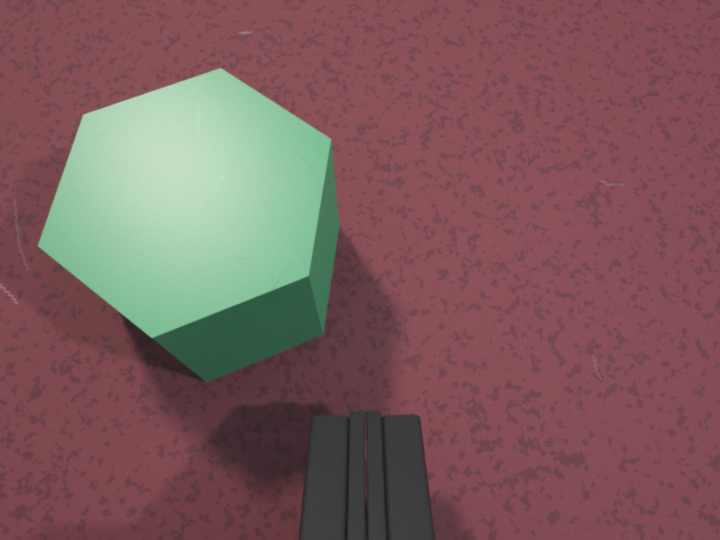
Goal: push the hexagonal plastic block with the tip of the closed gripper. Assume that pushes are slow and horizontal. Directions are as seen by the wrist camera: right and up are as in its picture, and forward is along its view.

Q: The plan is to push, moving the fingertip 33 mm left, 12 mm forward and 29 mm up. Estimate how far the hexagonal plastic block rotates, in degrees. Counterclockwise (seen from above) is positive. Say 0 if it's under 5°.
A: -28
